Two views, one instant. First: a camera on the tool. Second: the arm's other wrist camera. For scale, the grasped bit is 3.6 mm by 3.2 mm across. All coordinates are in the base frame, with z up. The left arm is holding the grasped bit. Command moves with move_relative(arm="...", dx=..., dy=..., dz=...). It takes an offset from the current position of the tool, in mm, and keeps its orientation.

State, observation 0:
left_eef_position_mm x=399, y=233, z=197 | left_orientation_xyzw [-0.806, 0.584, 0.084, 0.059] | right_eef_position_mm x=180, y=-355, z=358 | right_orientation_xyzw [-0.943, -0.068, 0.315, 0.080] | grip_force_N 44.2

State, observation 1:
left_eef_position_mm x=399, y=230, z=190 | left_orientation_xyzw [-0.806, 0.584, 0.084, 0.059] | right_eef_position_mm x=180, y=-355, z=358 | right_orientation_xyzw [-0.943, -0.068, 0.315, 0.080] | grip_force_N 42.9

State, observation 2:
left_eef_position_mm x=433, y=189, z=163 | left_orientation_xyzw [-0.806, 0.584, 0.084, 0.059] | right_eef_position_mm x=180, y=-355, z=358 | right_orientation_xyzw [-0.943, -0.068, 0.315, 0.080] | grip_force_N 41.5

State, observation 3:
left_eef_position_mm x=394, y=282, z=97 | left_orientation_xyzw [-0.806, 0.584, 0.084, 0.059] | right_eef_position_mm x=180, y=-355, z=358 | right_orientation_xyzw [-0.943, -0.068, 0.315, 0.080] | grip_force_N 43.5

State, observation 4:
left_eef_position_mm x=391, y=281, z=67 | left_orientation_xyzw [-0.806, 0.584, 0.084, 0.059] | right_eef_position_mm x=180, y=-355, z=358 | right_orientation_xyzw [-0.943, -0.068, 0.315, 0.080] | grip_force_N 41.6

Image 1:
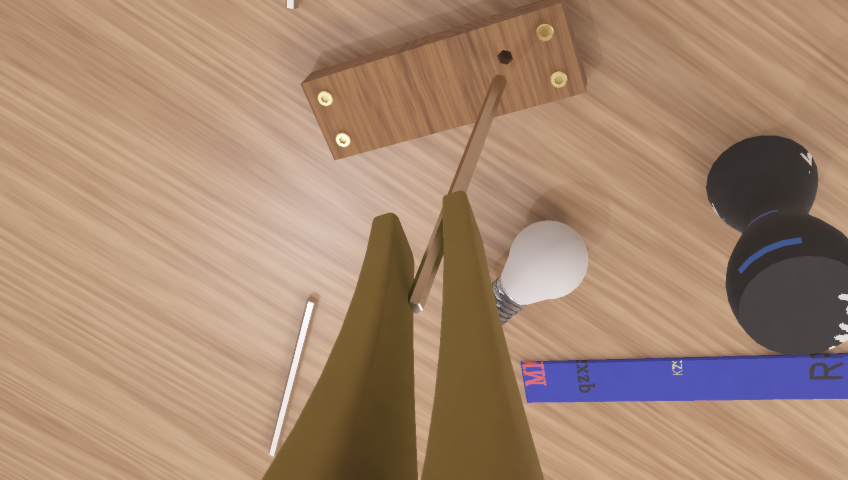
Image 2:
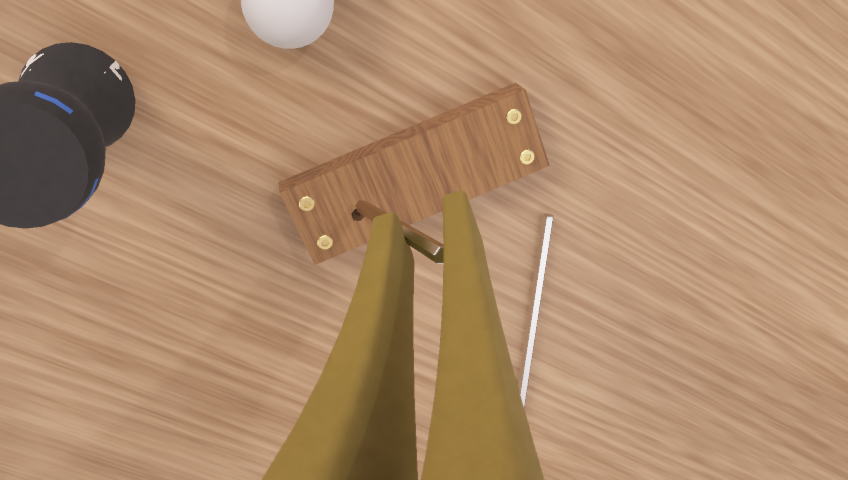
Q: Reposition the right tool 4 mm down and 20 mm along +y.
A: move_relative(arm="right", dx=0, dy=20, dz=-4)
